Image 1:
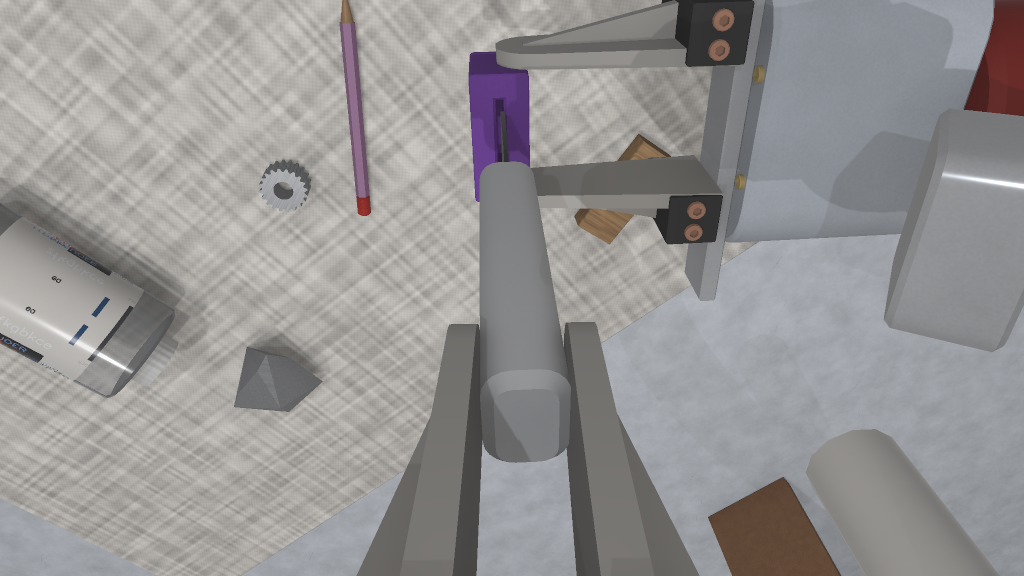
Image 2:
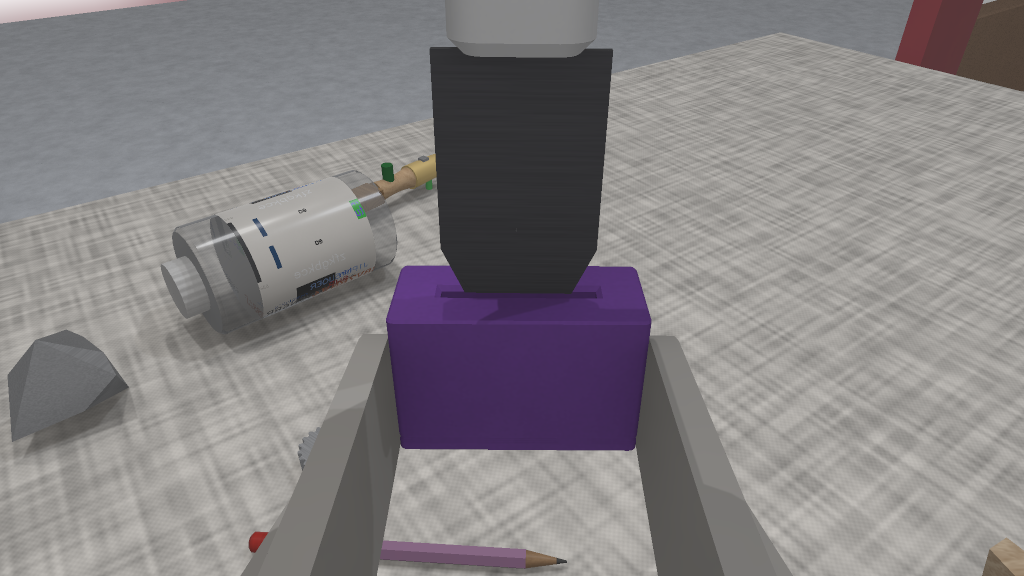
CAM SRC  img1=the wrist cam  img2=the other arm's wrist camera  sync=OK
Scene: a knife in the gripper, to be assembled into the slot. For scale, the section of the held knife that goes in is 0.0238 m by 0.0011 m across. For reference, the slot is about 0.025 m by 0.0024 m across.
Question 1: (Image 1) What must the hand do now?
Shift the knife 1 mm left. Then slide it straight in.
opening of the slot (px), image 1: (500, 141)
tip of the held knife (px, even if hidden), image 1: (502, 141)
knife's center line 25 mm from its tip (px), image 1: (505, 174)
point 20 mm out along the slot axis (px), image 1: (502, 167)
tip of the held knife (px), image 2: (518, 292)
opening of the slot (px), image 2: (518, 291)
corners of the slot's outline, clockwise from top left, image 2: (441, 287), (596, 288), (597, 295), (439, 295)
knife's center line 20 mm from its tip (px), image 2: (519, 173)
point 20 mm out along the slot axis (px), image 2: (519, 173)
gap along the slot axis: 0 mm
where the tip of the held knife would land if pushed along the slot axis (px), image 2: (518, 293)
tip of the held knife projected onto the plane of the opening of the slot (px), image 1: (502, 141)
